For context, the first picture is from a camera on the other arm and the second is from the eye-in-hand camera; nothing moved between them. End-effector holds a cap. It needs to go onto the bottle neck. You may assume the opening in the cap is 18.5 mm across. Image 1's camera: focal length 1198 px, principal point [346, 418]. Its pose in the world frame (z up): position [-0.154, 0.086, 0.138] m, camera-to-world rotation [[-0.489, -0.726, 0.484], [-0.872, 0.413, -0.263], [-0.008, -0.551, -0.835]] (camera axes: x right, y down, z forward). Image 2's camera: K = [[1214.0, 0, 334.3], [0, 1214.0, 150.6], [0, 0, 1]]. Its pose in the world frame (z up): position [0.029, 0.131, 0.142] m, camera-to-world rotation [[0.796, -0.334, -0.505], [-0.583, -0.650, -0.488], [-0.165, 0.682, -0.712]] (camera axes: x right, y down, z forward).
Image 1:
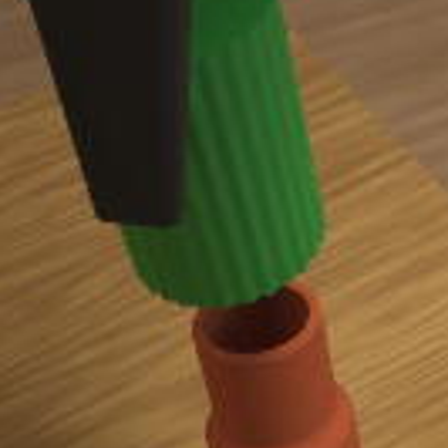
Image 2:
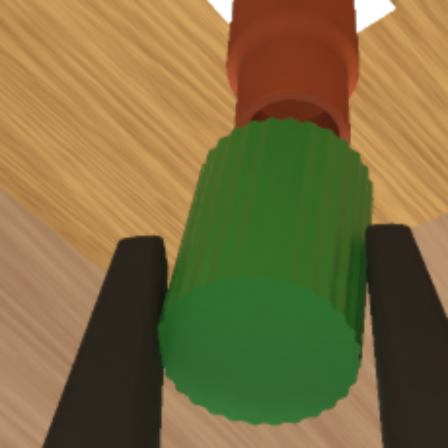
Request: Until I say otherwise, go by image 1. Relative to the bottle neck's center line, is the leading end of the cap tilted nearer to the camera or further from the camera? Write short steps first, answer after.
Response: If it were straight, the cap would be seen about 55° from end-on
It's seen about 50° from end-on
Its tail end leans 55 - 50 = 5° nearer to the camera, so its leading end points further from the camera
Answer: Further
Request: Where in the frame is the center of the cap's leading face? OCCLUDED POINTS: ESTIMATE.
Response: [229, 237]
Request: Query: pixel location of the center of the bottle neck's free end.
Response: [255, 317]
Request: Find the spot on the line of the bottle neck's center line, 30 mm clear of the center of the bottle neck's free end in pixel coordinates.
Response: [208, 110]
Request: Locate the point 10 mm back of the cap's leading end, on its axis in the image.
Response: [209, 172]
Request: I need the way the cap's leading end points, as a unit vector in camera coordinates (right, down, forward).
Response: [0.15, 0.63, 0.76]
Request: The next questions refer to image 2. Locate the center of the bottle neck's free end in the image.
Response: [292, 139]
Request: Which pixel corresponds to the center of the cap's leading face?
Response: [286, 190]
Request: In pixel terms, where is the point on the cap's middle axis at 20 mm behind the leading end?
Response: [269, 289]
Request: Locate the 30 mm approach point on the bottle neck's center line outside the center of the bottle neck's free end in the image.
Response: [290, 279]
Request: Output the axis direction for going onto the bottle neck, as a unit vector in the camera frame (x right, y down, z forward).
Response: [-0.02, -0.59, 0.81]
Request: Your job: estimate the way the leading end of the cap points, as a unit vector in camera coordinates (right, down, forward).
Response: [0.07, -0.57, 0.82]
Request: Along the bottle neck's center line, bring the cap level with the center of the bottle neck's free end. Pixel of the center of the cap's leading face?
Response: [287, 134]
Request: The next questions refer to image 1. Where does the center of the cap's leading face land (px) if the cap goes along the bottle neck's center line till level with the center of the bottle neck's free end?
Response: [248, 320]
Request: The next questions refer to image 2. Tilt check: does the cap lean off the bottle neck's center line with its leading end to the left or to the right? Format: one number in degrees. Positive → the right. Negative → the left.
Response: +5
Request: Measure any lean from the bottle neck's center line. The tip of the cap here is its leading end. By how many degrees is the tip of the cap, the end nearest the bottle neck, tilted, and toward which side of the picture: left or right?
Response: 5° to the right
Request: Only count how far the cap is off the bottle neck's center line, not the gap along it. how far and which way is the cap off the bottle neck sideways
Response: 0.7 mm left
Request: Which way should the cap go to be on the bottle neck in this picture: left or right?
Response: right
